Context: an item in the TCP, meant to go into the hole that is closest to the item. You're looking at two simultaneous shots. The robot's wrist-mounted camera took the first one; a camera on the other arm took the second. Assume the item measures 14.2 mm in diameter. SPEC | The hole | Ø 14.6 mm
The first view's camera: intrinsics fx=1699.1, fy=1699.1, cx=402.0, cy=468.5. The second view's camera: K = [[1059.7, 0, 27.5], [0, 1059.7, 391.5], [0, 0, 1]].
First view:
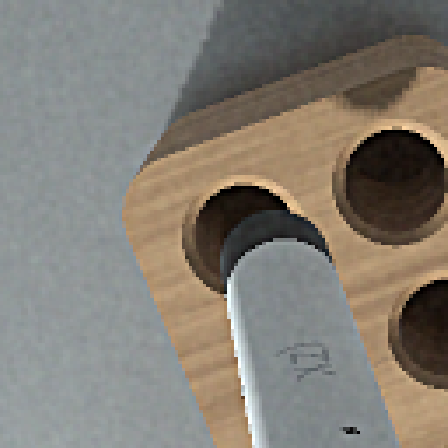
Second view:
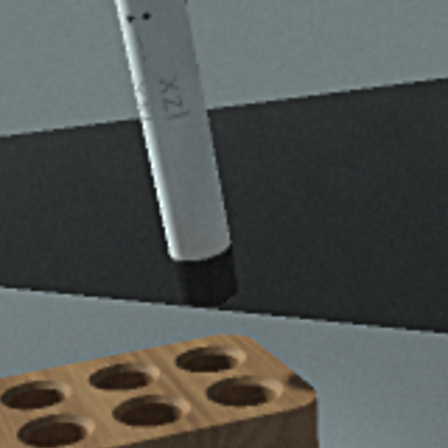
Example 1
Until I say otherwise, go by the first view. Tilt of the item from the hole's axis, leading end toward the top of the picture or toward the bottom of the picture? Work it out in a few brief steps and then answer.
Leading end at [274, 259]
50 mm back along its center line: [318, 418]
If it were straight, that would be at [253, 371]
The difference has a component of 49.2 px toward the bottom of the picture
At about 9.25 px/mm, that's 49.2 / 9.25 = 5.3 mm
Its back end leans asin(5.3 / 50) = 6° that way, so its leading end points toward the top of the picture
Answer: Up
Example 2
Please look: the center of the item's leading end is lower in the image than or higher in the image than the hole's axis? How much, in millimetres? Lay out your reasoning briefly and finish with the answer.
Leading end at [274, 259], hole at [245, 237]
Gap along the axis ≈ 18.2 mm
Pushed straight in, it lands at [280, 229]
Its miss has a component of 7.9 px toward the top of the picture
Scale that way ≈ 7.05 px/mm
Offset = 7.9 / 7.05 = 1.1 mm
Answer: Higher, 1.1 mm
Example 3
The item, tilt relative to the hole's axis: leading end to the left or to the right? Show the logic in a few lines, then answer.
Leading end at [274, 259]
50 mm back along its center line: [318, 418]
If it were straight, that would be at [253, 371]
The difference has a component of 63.1 px to the right
At about 9.72 px/mm, that's 63.1 / 9.72 = 6.5 mm
Its back end leans asin(6.5 / 50) = 7° that way, so its leading end points to the left
Answer: Left
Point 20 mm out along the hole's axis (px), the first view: [236, 271]
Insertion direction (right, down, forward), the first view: [-0.03, -0.35, 0.94]
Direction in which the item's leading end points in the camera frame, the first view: [-0.16, -0.44, 0.88]
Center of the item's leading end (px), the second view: [209, 296]
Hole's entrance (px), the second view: [210, 359]
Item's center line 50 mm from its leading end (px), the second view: [169, 92]
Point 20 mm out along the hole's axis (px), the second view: [204, 283]
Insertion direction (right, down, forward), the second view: [0.14, 0.91, 0.38]
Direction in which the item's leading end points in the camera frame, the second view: [0.26, 0.84, 0.47]
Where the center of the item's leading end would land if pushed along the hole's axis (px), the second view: [215, 366]
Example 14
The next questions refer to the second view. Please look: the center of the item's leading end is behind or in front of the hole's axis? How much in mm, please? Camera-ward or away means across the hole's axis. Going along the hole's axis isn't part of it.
In front, 5.0 mm
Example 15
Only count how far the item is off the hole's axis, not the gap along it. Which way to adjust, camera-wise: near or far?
Far.
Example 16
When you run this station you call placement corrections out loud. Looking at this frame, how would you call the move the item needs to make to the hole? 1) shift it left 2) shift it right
1
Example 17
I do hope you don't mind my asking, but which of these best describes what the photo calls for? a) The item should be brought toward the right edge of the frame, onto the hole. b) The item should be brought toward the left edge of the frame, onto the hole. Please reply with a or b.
b
